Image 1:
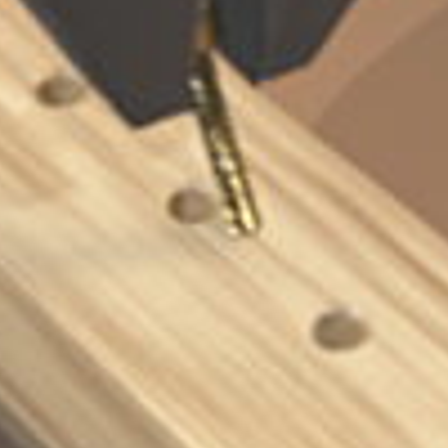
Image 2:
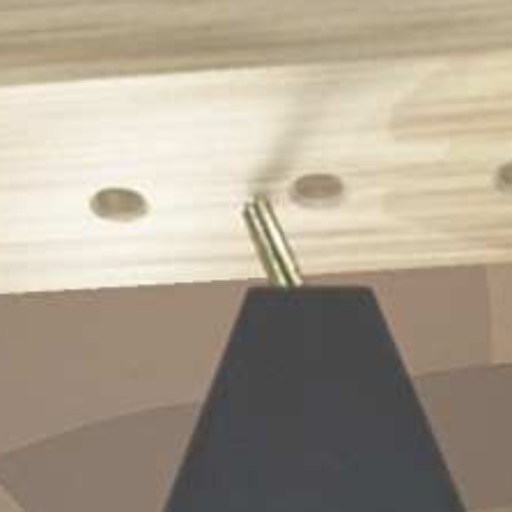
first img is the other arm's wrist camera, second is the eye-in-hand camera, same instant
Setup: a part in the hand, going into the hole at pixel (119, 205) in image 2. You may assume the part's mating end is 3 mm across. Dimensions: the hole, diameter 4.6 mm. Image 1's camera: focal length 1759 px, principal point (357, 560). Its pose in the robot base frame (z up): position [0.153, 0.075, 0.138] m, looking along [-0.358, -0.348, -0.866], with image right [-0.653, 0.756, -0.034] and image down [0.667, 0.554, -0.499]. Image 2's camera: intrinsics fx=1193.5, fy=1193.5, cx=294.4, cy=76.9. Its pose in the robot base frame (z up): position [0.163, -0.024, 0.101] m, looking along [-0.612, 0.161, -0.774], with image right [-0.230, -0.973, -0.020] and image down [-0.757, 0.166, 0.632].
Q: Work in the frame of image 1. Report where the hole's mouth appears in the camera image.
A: (337, 326)
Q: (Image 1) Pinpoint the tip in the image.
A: (247, 229)
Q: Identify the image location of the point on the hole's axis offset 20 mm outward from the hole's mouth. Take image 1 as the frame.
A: (360, 137)
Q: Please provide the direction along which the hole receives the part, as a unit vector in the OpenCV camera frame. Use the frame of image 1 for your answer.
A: [-0.09, 0.59, 0.80]
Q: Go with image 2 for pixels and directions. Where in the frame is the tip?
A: (255, 208)
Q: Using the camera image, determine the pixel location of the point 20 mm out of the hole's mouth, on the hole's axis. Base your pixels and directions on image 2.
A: (96, 401)
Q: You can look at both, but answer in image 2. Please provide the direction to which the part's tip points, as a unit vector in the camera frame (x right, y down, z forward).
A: [-0.33, -0.62, 0.72]
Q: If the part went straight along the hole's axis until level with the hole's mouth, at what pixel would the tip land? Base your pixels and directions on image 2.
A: (255, 202)
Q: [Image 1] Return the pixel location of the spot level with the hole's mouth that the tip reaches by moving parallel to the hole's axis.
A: (246, 234)
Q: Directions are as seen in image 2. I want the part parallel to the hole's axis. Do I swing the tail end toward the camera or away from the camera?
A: Away
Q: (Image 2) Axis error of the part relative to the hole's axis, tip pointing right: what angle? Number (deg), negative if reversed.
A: -18.0
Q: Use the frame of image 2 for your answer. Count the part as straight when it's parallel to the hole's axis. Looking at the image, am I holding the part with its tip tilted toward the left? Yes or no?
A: Yes
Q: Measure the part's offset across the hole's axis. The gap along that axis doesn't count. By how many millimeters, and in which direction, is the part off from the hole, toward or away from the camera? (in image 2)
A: 1.8 mm toward the camera
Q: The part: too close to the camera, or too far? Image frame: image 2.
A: Too close
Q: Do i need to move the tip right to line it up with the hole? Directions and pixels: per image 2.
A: No
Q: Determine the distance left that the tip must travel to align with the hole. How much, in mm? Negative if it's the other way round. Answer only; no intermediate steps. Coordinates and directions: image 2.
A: +12.8
